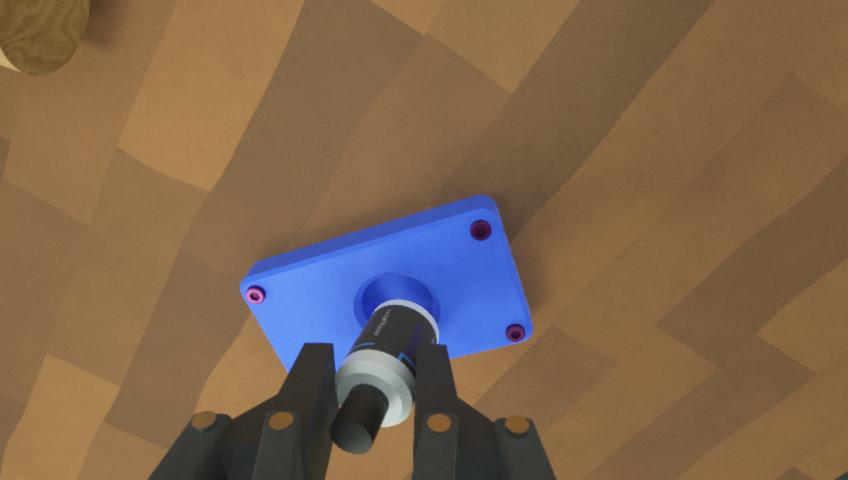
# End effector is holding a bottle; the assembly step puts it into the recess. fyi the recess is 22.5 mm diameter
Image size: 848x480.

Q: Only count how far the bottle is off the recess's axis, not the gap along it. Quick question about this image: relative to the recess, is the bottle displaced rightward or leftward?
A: It's displaced rightward.

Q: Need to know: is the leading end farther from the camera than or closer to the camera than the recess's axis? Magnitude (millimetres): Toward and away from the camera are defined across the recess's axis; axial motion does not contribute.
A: farther, 3 mm

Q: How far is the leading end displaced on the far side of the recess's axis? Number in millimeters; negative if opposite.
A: 3

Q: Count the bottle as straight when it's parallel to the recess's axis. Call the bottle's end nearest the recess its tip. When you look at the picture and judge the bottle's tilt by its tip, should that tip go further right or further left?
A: The tip should go further left.

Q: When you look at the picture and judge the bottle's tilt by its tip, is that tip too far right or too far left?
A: The tip is too far right.
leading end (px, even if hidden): [406, 326]
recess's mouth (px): [396, 309]
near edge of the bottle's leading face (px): [410, 303]
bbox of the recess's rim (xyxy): [359, 277, 433, 339]
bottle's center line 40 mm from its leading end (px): [356, 425]
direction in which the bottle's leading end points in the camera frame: [0.26, -0.44, 0.86]
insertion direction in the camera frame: [0.06, -0.45, 0.89]
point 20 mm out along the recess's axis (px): [388, 352]
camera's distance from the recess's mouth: 15.9 cm
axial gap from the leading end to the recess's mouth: 4 mm
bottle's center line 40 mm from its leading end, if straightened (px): [390, 430]
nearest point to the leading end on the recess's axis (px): [395, 316]
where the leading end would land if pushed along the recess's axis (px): [407, 318]
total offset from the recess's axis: 5 mm
